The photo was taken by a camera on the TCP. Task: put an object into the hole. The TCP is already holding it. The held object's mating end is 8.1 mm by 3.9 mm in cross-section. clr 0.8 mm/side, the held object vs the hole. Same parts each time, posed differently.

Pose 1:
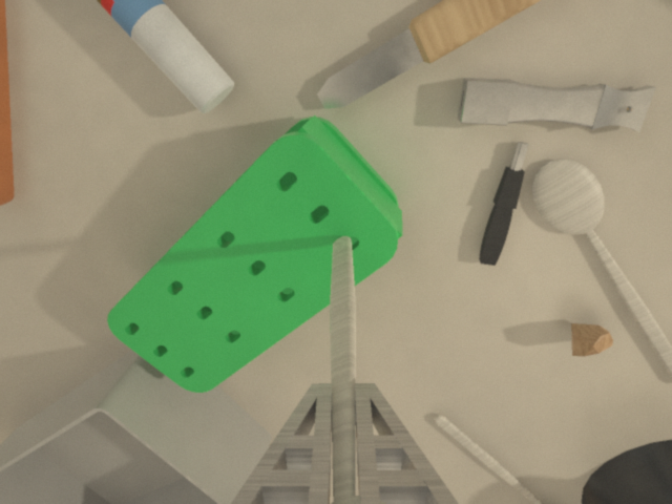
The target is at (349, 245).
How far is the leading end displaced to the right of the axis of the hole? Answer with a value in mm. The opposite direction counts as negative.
-3.5
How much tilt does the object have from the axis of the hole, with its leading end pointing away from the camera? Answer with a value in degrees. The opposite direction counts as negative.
7
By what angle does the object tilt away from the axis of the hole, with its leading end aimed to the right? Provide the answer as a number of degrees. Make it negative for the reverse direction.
-6
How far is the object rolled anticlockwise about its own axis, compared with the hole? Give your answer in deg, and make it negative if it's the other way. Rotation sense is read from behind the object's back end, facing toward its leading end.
-16
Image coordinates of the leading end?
(342, 239)
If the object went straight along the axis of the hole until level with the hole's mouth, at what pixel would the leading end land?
(342, 239)

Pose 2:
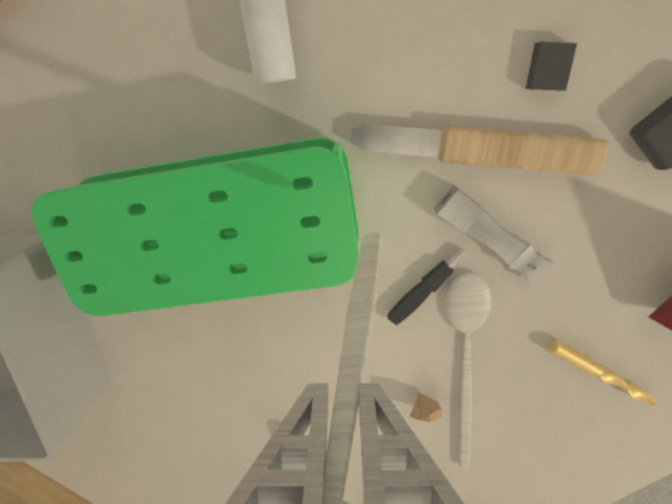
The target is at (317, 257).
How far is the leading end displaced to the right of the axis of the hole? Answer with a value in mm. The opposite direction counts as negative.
24.0
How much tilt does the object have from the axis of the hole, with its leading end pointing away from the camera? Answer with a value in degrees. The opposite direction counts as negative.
-2
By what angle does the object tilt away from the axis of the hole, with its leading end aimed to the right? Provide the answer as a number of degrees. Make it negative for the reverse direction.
5
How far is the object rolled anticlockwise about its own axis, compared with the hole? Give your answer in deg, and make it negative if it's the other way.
5
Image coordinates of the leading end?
(372, 234)
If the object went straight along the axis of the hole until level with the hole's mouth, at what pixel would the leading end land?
(370, 218)

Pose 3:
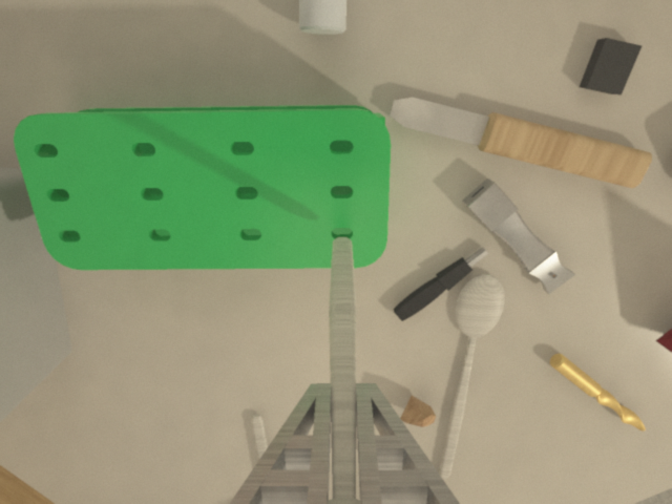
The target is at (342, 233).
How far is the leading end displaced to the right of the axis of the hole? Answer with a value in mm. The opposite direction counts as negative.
0.0
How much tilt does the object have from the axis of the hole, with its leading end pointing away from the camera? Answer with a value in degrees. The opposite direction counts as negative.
0
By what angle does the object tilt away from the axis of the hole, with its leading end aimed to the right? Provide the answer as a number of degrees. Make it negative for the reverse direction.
0
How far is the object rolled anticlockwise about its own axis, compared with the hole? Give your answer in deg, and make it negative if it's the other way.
0
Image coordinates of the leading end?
(342, 239)
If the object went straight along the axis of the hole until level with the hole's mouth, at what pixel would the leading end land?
(342, 233)

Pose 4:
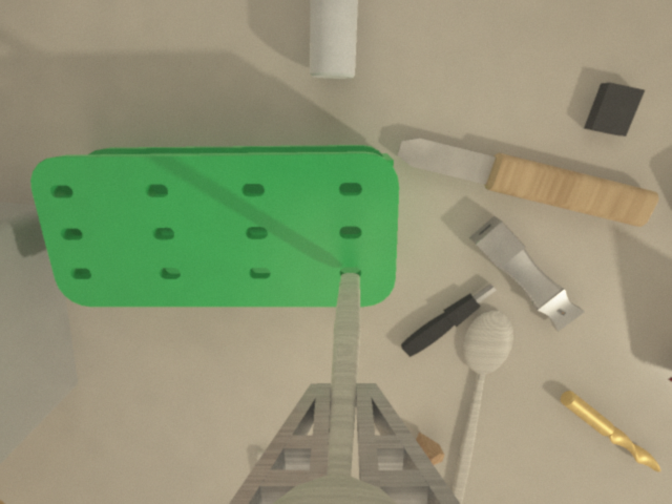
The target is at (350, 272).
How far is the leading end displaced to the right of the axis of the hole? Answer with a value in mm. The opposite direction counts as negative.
-0.2
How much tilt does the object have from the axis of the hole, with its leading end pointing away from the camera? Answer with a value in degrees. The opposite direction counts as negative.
7
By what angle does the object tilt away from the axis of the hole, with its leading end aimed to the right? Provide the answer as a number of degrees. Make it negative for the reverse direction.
1
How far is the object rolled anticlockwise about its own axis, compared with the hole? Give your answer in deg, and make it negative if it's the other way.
0
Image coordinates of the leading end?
(350, 275)
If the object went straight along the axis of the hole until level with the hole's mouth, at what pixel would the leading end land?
(350, 272)

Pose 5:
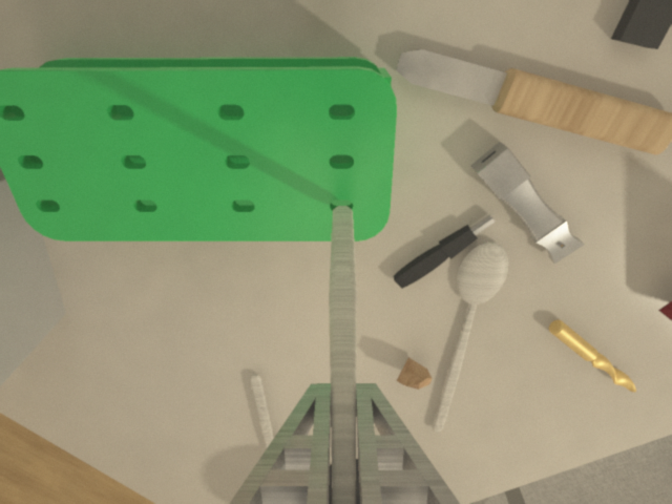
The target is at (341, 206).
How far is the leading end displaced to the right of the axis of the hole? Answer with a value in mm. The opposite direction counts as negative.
0.5
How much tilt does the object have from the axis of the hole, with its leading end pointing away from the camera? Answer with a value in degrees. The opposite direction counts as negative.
0
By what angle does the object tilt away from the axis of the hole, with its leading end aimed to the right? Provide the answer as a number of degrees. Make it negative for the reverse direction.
0
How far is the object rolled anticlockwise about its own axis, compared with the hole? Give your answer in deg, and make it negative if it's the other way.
0
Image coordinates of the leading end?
(342, 208)
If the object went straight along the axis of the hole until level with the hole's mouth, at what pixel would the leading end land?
(342, 206)

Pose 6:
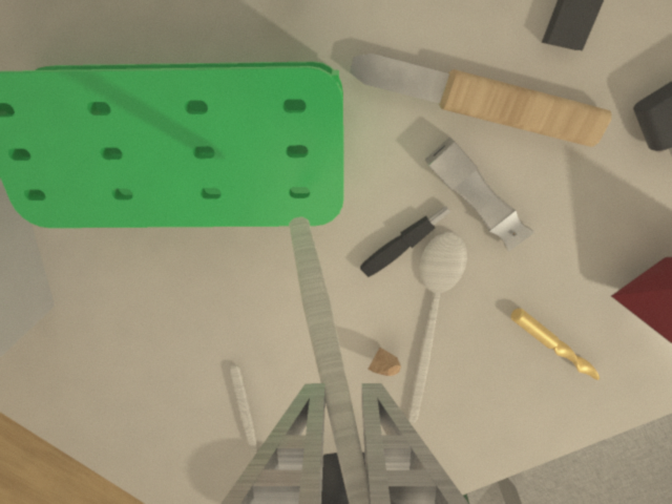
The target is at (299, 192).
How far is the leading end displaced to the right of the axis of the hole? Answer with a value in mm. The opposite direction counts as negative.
2.4
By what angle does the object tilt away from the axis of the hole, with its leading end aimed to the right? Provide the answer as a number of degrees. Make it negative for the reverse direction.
-10
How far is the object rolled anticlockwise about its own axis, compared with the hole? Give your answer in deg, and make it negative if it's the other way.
7
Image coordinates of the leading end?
(298, 220)
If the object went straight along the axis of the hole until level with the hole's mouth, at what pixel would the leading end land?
(302, 201)

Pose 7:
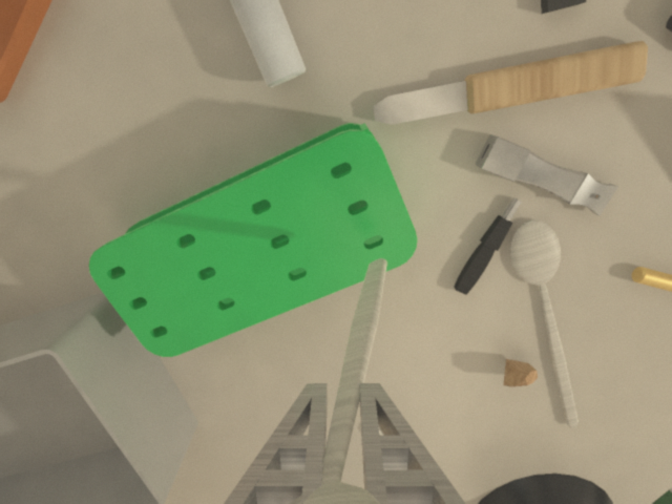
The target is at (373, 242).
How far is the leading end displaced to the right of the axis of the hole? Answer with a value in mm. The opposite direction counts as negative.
0.3
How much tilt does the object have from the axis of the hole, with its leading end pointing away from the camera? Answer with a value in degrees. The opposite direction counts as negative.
8
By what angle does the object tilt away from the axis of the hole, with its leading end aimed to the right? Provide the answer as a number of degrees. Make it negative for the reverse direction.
7
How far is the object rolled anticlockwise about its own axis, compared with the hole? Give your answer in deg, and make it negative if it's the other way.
0
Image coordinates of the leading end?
(378, 262)
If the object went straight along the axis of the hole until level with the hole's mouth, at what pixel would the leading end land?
(374, 244)

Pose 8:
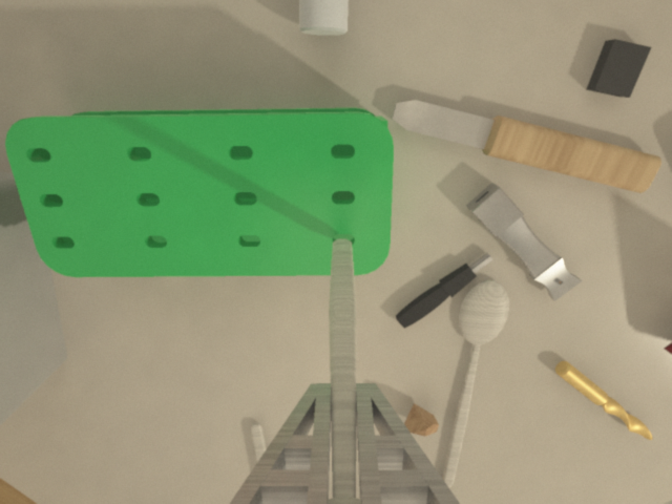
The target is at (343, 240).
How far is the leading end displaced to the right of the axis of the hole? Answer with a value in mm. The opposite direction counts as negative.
-0.6
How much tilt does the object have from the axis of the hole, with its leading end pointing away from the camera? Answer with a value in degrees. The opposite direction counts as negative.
0
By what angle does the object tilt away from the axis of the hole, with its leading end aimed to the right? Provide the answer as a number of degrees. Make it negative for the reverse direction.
0
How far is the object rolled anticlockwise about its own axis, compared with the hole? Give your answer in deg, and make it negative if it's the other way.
0
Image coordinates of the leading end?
(342, 241)
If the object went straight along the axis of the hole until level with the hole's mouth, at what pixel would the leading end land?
(342, 239)
